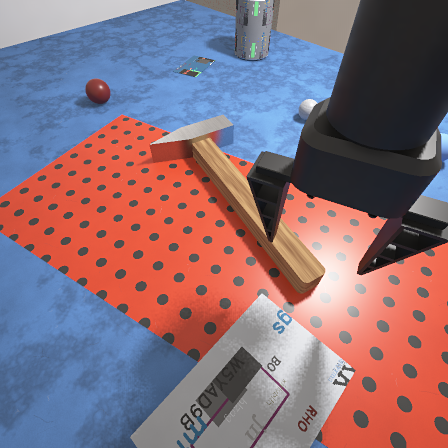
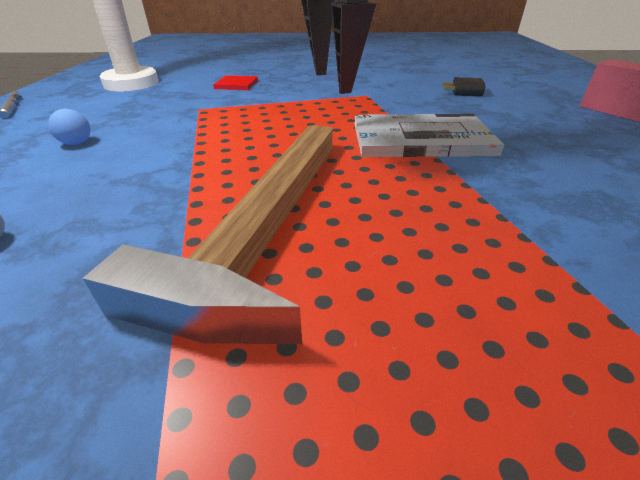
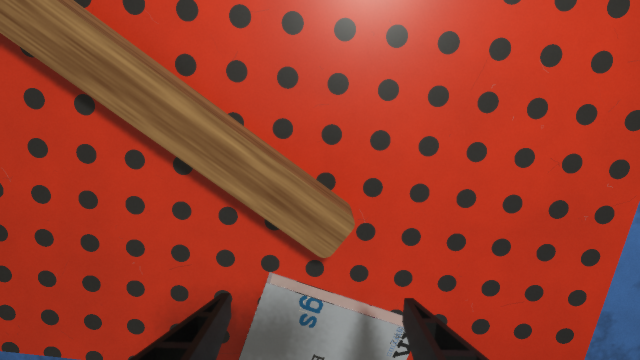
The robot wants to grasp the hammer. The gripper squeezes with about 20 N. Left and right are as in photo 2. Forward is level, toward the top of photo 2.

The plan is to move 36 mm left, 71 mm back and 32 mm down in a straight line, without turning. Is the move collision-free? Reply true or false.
true
